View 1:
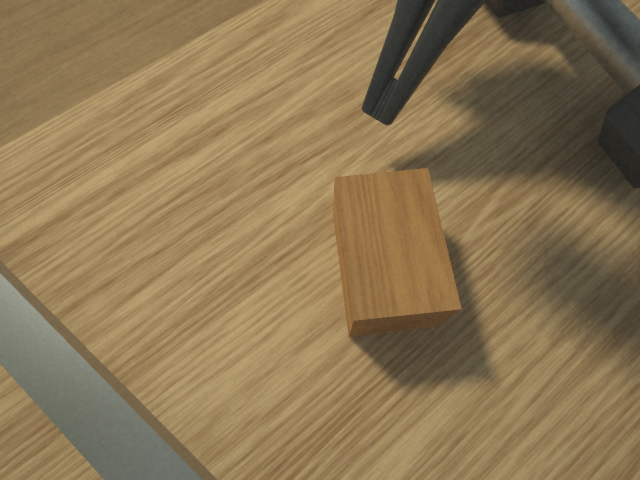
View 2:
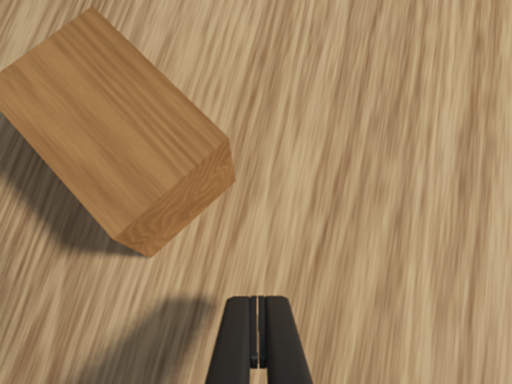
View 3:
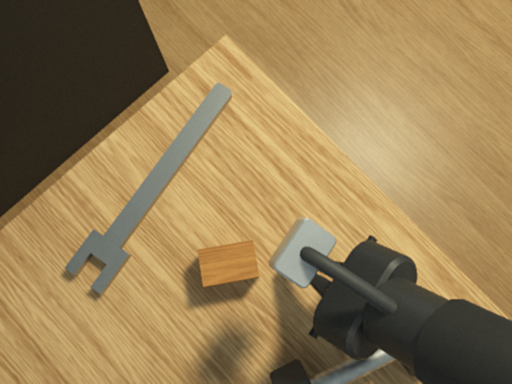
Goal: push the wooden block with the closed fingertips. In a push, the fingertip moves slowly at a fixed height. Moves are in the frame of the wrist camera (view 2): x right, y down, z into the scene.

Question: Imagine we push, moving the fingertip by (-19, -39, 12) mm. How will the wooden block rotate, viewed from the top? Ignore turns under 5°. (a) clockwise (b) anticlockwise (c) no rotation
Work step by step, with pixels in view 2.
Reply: The push goes from (257, 300) to (195, 161).
In view 2, it goes mostly up.
The center of mass is at (123, 139). Projected to the push's height, it's at (113, 127).
The push's line passes right of the center of mass.
Pushing up, right of the center of mass, turns it counterclockwise.
Answer: b

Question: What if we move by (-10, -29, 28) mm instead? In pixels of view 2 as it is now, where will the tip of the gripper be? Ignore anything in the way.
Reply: (229, 195)

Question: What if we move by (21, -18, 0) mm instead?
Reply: (332, 234)
